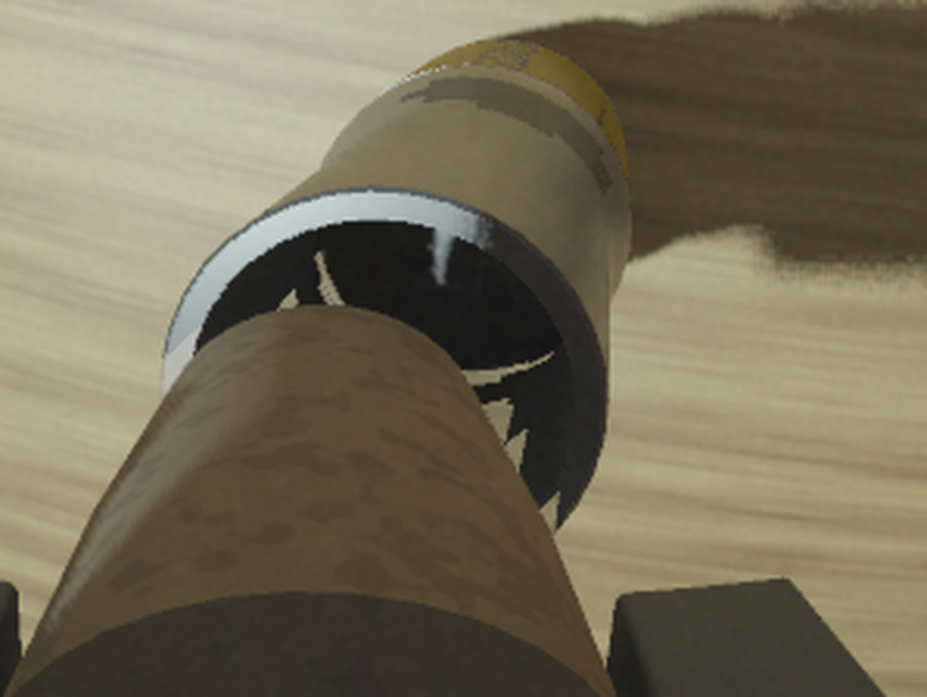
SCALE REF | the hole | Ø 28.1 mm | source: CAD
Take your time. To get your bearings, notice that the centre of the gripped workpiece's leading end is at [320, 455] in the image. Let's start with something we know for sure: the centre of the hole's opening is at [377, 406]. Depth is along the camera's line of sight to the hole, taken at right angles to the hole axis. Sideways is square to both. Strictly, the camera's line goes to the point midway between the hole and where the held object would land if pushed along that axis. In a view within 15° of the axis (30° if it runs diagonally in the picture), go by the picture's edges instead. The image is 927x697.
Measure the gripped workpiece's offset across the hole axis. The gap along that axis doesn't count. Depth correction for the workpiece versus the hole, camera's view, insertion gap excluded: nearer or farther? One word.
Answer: nearer
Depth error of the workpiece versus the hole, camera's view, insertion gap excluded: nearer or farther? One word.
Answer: farther
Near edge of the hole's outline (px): [467, 241]
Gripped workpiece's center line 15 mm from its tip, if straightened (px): [267, 541]
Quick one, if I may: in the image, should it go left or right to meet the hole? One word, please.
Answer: right
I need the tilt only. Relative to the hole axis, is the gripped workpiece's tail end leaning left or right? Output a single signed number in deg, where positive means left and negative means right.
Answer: -12.2
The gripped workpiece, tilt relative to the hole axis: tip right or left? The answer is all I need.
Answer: Left
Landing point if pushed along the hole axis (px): [328, 442]
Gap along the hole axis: 3 mm
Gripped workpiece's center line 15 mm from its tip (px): [317, 559]
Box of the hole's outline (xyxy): [188, 219, 574, 576]
